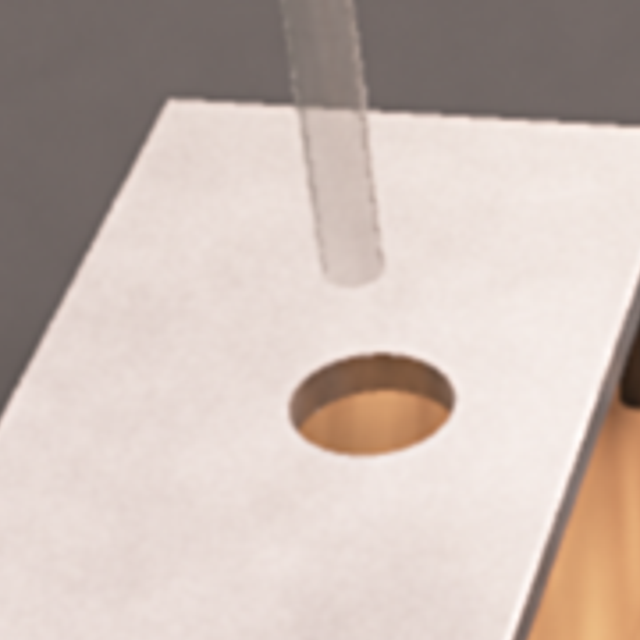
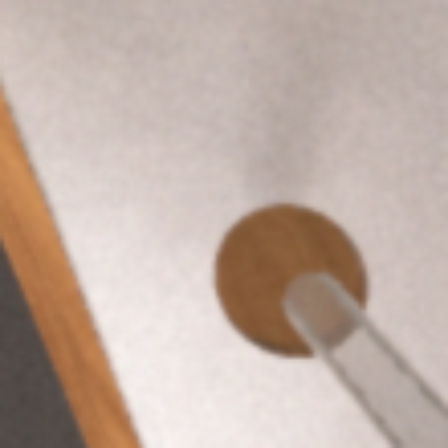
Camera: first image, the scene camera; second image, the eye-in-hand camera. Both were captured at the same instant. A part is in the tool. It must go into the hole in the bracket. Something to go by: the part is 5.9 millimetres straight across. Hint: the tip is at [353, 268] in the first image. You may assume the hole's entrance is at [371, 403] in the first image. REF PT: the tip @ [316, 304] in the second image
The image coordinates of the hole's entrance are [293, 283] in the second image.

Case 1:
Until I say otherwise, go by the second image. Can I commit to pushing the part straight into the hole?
No. Move the part 3.9 mm toward the bottom of the picture. Then slide it straight in.
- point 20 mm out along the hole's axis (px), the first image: [347, 229]
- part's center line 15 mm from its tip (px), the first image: [334, 130]
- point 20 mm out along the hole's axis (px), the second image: [346, 346]
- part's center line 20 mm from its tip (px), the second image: [376, 375]
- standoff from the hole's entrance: 18.8 mm
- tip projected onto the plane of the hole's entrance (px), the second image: [267, 246]
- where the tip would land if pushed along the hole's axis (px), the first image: [375, 432]
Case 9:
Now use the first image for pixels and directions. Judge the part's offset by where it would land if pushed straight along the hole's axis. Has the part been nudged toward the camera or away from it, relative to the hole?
Toward it
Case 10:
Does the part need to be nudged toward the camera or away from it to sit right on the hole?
Away from it
